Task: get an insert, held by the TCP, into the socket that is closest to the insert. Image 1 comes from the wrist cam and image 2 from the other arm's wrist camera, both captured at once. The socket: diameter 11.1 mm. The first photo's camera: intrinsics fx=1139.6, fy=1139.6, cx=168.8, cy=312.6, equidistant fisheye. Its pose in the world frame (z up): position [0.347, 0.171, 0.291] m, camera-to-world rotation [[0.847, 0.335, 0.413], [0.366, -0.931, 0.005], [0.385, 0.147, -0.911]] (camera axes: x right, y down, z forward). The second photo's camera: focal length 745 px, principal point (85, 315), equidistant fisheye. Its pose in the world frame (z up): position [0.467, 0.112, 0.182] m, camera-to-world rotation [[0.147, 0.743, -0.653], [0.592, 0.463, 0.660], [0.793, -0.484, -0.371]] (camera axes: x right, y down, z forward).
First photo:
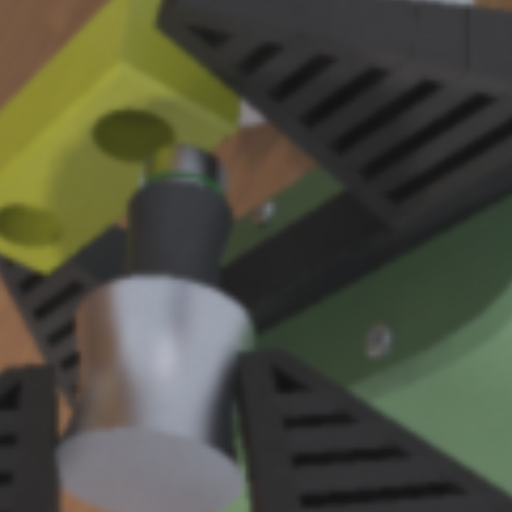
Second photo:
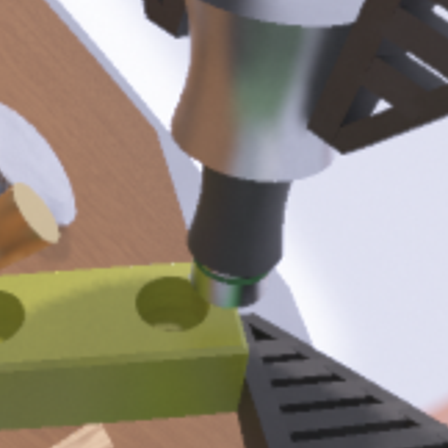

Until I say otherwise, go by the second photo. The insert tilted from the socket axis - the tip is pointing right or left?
Left
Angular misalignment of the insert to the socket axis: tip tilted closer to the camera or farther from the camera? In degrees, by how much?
4° closer
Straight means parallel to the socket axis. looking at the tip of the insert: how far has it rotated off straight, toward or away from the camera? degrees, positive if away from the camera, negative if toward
-4°
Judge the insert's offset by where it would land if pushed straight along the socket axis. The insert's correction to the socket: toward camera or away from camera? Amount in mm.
Away from camera, 2.3 mm.
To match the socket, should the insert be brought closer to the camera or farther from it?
Farther
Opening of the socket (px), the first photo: (133, 136)
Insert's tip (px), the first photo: (185, 173)
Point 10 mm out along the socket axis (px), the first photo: (125, 198)
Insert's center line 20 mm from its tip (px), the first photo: (168, 304)
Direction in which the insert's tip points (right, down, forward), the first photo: [0.10, -0.81, 0.58]
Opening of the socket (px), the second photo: (172, 303)
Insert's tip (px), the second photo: (228, 282)
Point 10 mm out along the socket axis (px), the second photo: (175, 254)
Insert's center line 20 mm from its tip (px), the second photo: (249, 160)
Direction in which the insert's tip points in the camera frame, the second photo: [0.00, 0.70, 0.71]
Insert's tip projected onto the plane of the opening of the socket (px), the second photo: (222, 320)
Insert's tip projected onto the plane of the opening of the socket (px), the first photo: (190, 125)
